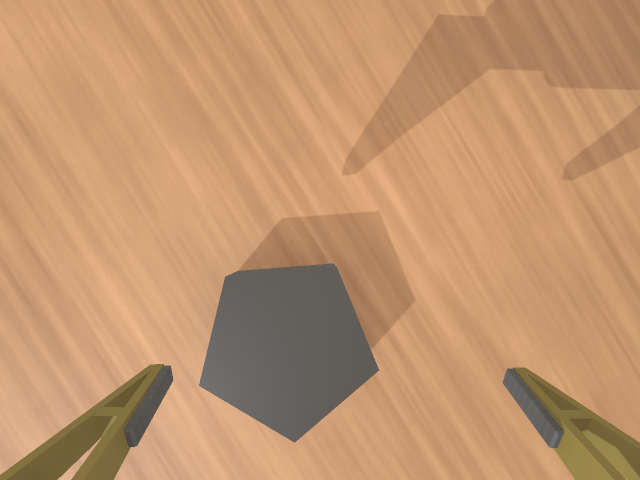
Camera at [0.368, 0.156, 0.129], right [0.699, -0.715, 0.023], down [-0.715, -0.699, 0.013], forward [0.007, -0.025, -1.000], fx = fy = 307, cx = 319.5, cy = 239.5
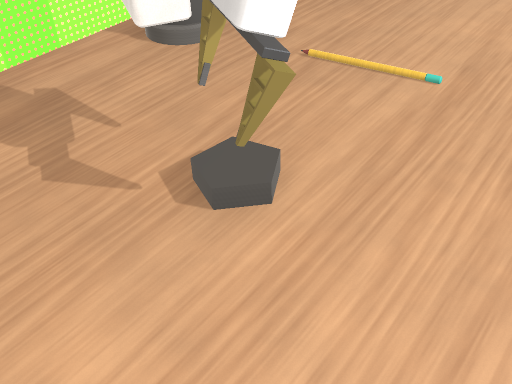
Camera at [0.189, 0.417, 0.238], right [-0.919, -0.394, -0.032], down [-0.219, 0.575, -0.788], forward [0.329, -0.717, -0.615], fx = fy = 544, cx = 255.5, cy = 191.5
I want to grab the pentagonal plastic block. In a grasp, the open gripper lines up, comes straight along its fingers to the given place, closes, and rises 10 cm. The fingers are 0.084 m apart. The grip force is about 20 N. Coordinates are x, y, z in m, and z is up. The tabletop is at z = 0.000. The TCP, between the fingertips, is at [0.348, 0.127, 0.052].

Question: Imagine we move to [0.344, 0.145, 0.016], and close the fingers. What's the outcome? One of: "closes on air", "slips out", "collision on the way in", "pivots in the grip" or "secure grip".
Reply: secure grip

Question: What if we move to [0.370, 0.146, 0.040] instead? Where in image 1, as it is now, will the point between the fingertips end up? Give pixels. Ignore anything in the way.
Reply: [343, 255]

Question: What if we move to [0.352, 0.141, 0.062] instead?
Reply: [309, 339]
